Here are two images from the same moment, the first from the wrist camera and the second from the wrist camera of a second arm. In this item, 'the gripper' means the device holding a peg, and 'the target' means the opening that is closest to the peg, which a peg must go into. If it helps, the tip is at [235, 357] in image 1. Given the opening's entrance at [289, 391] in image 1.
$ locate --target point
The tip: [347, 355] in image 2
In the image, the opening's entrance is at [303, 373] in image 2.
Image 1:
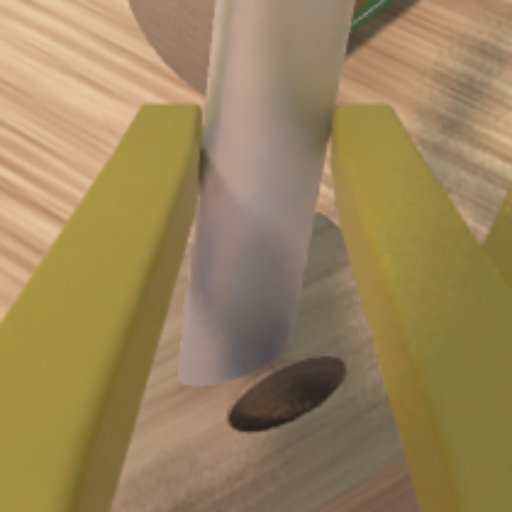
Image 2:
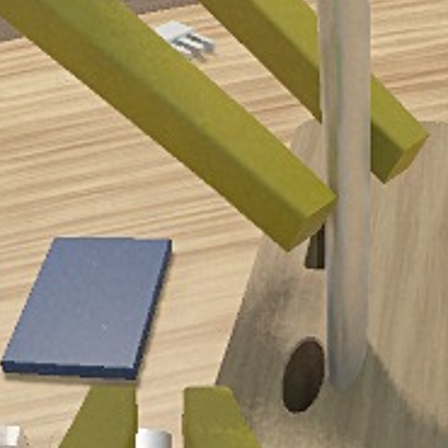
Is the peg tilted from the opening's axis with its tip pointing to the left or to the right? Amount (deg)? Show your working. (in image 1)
Tip at [235, 357]
50 mm back along its center line: [264, 157]
If it were straight, that would be at [244, 168]
The difference has a component of 18.9 px to the right
At about 6.6 px/mm, that's 18.9 / 6.6 = 2.9 mm
Its back end leans asin(2.9 / 50) = 3° that way, so its tip points to the left
=> left, 3 deg

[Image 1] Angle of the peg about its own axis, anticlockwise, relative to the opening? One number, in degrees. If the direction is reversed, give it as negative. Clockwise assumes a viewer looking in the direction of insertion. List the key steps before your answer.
Across its tip, its midline runs from [182, 379] to [286, 336]
Matched to the opening, that would run from [184, 381] to [284, 334]
So it's rolled about 3° clockwise
=> -3

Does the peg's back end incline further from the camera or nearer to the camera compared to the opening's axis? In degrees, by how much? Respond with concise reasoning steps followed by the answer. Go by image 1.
If it were straight, the peg would be seen about 32° from end-on
It's seen about 35° from end-on
Its back end leans 35 - 32 = 3° further from the camera, so its tip points nearer to the camera
=> further, 3 deg

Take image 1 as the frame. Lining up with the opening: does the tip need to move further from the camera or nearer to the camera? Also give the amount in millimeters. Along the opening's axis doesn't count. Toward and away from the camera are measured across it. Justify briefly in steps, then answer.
Image 1: tip at [235, 357], opening at [289, 391]
Image 2: tip at [347, 355], opening at [303, 373]
Let g be the gap along the axis, d the offset away from image 1's camera, and s the offset to the right in image 1
s ≈ -9.8 mm
In image 1 it looks 4.4 mm out along the axis: 0.51 g + 0.86 d + 0.04 s = 4.4
In image 2 it looks 3.8 mm out along the axis: 0.69 g - 0.52 d - 0.5 s = 3.8
Solving: g = 1.8 mm, d = 4.5 mm
=> nearer, 4.5 mm

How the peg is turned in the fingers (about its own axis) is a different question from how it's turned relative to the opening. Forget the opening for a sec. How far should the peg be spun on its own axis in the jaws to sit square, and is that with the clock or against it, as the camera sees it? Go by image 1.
29 degrees with the clock

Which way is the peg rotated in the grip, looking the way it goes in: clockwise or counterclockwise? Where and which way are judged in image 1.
counterclockwise
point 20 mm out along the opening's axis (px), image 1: [296, 323]
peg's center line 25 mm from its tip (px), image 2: [348, 277]
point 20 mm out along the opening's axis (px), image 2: [301, 308]
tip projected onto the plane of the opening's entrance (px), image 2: [347, 360]
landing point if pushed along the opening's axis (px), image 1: [235, 363]

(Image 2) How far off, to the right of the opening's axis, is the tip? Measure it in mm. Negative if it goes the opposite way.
+10.0

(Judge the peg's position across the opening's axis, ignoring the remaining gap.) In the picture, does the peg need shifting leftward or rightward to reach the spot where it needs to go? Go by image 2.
It needs shifting leftward.
